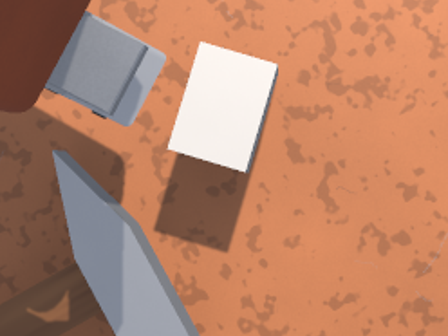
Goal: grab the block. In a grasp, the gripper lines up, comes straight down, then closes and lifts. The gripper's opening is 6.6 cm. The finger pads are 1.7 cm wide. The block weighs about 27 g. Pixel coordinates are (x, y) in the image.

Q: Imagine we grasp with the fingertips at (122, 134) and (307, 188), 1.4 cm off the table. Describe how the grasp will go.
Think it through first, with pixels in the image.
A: Way in: clear.
The fingers overlap it by 1.7 cm from their tips.
Width at the pads: 2.6 cm
Once gripped, the pads press on it head-on.
Weight: about 27 g
Center of mass: (225, 109), 1.6 cm horizontally from the middle of where it's gripped
The pads can hold that.
Answer: It's held firmly, and lifts cleanly.
